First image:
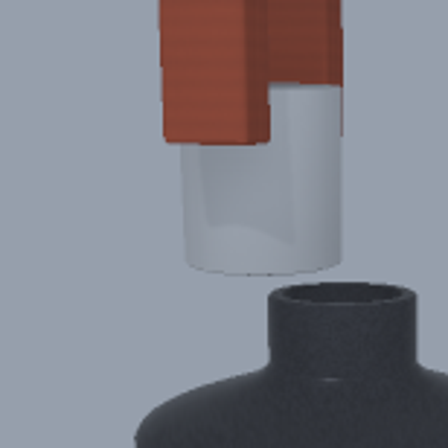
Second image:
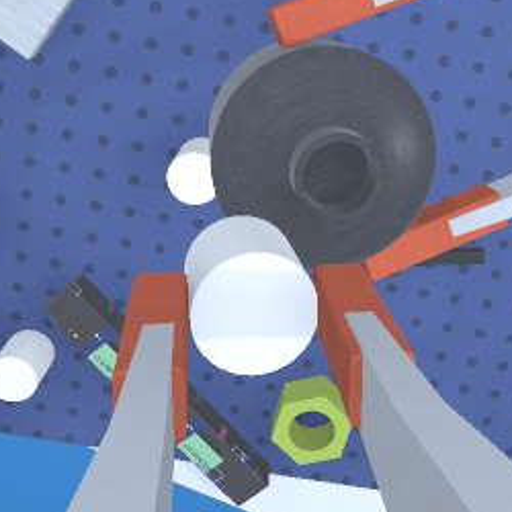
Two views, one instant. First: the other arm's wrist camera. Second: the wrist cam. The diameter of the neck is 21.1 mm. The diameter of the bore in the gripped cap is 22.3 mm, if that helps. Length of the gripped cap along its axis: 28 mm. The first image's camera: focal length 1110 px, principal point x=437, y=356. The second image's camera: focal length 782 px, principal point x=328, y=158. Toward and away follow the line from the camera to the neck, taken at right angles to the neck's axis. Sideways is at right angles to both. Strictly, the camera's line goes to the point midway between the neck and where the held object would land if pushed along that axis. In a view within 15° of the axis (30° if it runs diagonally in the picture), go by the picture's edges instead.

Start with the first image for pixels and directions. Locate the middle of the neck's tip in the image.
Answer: x=342, y=292
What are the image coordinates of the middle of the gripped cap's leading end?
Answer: x=264, y=260
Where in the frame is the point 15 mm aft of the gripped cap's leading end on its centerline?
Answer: x=262, y=168
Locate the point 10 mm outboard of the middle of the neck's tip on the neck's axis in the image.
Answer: x=342, y=221
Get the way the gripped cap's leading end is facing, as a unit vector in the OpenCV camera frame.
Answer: [-0.02, 0.96, 0.27]
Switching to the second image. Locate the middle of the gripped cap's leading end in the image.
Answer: x=240, y=268
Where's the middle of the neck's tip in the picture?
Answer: x=339, y=178
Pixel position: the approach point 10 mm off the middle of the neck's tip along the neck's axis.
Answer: x=347, y=189
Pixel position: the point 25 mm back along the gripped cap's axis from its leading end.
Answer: x=253, y=309
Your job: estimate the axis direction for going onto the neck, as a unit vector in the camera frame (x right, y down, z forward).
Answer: [-0.16, -0.21, 0.96]
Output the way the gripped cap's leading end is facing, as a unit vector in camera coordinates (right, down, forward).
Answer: [-0.22, -0.19, 0.96]
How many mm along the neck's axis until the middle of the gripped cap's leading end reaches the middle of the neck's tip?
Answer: 1 mm
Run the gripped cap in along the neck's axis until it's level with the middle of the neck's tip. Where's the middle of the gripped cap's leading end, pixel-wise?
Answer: x=239, y=267
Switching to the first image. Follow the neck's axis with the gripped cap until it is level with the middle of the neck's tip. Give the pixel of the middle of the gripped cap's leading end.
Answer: x=264, y=265
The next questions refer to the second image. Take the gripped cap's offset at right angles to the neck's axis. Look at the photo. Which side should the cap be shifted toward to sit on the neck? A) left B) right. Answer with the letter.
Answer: B
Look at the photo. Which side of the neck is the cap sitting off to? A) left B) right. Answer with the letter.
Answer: A
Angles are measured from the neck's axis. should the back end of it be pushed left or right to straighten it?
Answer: left
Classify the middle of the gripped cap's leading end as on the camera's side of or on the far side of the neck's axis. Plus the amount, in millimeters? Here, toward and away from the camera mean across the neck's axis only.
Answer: far side, 11 mm
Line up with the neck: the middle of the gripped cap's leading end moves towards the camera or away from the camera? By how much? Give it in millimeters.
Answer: towards, 11 mm
